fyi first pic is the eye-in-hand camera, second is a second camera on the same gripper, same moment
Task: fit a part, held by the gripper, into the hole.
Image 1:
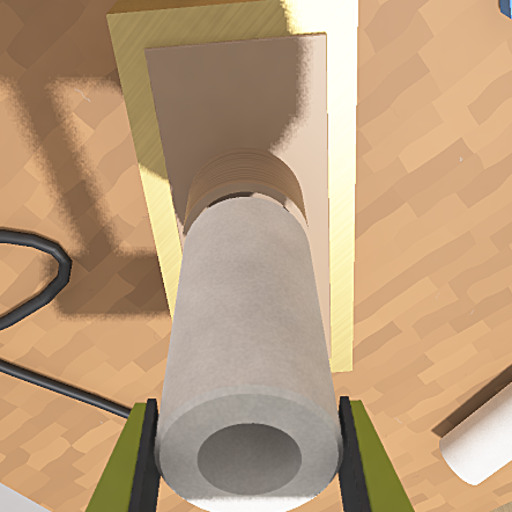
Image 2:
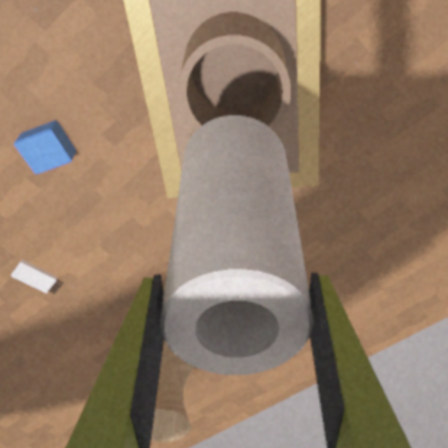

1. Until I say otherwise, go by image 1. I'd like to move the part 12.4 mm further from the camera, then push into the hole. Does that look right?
Yes. It's already straight, so go ahead.

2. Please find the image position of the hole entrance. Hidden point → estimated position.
(246, 245)

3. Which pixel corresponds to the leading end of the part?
(247, 258)

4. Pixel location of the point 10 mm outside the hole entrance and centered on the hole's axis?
(246, 259)

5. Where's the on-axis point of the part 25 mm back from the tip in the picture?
(247, 306)

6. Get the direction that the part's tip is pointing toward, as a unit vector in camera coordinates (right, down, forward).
[-0.04, -0.66, 0.75]

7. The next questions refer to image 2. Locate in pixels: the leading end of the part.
(235, 164)

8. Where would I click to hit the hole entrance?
(234, 94)

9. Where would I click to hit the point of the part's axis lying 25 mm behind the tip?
(235, 203)

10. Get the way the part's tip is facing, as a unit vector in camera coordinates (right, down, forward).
[-0.04, -0.66, 0.75]

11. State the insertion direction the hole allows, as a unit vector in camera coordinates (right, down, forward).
[-0.04, -0.66, 0.75]

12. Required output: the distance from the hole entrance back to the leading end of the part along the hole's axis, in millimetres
31.7

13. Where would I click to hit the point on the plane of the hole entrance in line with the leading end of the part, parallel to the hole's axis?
(234, 125)

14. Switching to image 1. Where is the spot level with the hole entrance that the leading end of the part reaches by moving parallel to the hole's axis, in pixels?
(246, 210)
